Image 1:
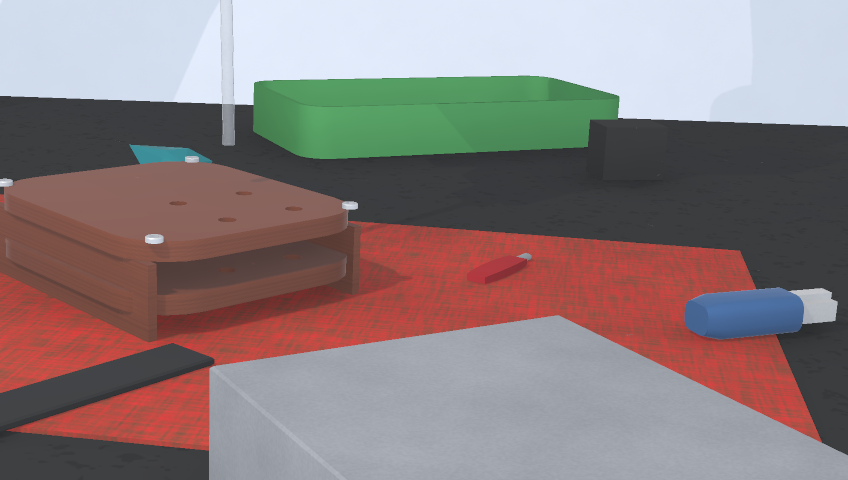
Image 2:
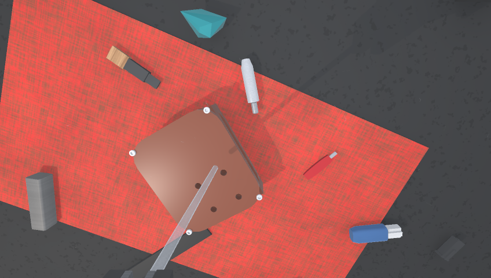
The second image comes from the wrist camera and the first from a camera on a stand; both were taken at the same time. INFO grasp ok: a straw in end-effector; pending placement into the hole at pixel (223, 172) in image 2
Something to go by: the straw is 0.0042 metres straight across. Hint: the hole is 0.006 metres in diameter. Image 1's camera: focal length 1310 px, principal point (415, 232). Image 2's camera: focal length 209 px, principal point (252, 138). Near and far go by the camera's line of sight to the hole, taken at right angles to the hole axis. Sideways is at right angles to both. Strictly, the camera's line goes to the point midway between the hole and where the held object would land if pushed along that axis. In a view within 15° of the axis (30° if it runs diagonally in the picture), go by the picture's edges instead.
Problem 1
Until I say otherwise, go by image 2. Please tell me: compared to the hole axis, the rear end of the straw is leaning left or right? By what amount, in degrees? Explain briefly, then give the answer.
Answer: Leading end at (215, 167)
50 mm back along its center line: (196, 201)
If it were straight, that would be at (198, 199)
The difference has a component of 1.7 px left
At about 1.75 px/mm, that's 1.7 / 1.75 = 1.0 mm
Its rear end leans asin(1.0 / 50) = 1° that way, so its leading end points right
So: left, 1°
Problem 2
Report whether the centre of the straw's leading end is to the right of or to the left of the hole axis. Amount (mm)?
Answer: left, 8.0 mm
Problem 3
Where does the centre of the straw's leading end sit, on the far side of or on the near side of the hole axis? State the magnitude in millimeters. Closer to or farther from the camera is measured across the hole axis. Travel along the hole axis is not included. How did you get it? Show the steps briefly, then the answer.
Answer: Image 2: leading end at (215, 167), hole at (223, 172)
Image 1: leading end at (228, 144), hole at (243, 193)
Let g be the gap along the axis, d the offset away from image 2's camera, and s the offset to the right in image 2
s ≈ -8.0 mm
In image 2 it looks -1.4 mm out along the axis: 0.41 g + 0.91 d + 0.05 s = -1.4
In image 1 it looks 16.9 mm out along the axis: 0.97 g - 0.21 d - 0.06 s = 16.9
Solving: g = 15.2 mm, d = -8.0 mm
So: near side, 8.0 mm
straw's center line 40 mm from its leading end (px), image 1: (226, 28)
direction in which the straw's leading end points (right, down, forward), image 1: [-0.02, 0.96, 0.27]
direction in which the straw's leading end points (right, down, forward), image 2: [0.05, -0.25, 0.97]
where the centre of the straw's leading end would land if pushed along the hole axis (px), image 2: (218, 161)
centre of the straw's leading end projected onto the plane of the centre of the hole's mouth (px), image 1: (228, 186)
